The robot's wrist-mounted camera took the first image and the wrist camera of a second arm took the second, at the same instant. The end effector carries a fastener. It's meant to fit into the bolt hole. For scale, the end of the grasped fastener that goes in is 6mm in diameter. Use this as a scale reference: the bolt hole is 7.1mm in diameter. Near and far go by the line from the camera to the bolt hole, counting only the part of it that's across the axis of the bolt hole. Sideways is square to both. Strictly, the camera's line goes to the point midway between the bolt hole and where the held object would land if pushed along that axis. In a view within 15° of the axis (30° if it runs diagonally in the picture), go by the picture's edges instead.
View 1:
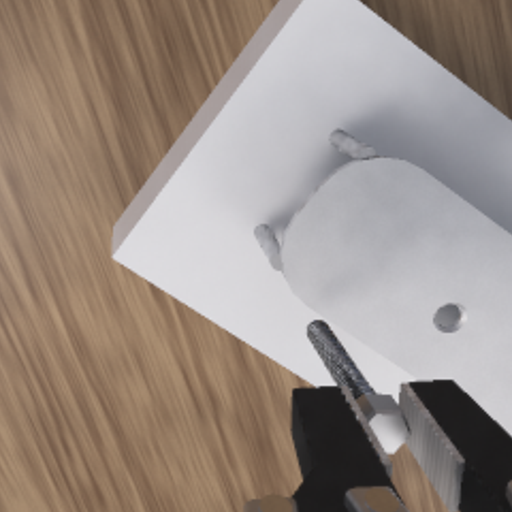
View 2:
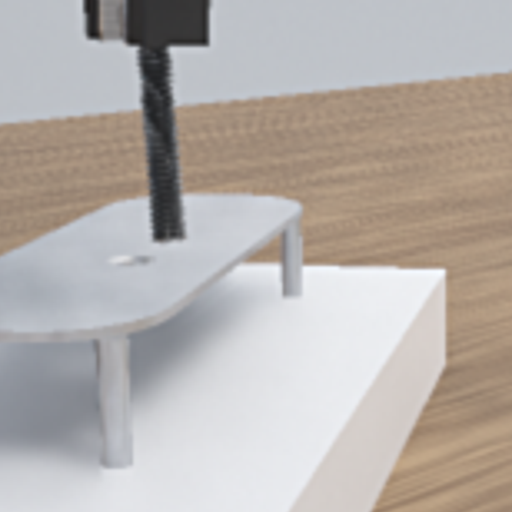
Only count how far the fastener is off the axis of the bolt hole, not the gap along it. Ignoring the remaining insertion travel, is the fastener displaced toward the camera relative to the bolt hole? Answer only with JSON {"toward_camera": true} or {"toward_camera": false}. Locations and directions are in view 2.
{"toward_camera": true}
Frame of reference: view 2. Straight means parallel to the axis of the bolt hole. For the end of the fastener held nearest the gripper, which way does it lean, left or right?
left
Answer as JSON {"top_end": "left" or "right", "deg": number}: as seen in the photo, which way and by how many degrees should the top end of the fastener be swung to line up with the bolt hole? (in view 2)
{"top_end": "right", "deg": 2}
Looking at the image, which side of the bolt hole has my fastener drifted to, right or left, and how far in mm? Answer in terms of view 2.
Right, 7 mm
